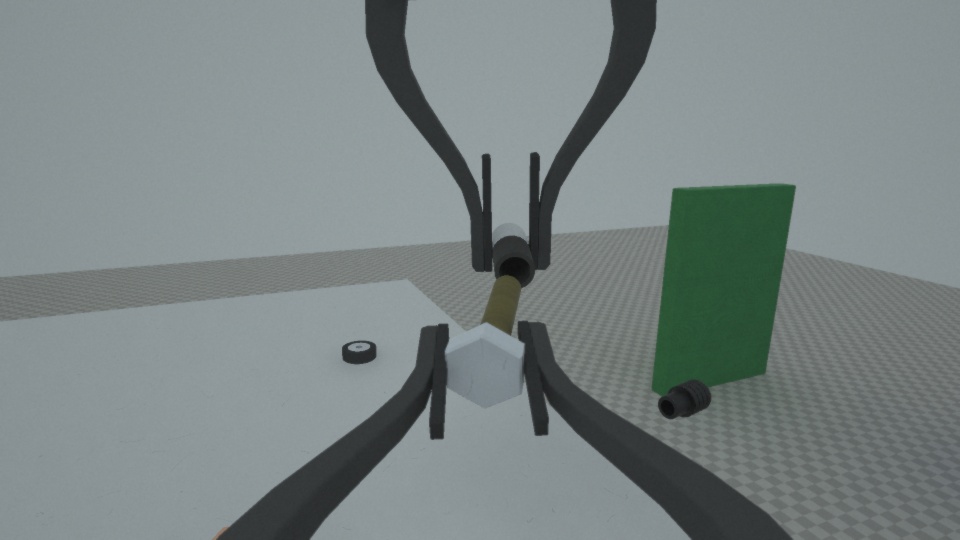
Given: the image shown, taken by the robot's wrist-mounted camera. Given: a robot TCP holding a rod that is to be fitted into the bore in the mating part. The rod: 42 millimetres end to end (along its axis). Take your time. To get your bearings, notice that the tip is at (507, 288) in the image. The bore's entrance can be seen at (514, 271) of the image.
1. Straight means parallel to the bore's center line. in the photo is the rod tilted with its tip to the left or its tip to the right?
right
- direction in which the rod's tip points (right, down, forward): [0.16, -0.40, 0.90]
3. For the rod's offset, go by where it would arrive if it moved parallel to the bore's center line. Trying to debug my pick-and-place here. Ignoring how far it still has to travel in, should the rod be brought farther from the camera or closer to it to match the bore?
Closer
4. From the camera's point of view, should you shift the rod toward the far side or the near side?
The near side
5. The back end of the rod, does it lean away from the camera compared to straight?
No
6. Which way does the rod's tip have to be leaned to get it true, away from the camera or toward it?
Toward
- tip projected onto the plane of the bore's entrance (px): (506, 280)
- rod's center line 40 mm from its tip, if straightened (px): (520, 371)
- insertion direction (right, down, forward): [-0.02, -0.40, 0.91]
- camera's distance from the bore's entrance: 15.5 cm
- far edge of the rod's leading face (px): (509, 300)
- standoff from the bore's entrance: 5.2 mm
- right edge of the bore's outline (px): (530, 268)
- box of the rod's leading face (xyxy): [493, 275, 521, 300]
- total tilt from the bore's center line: 11°
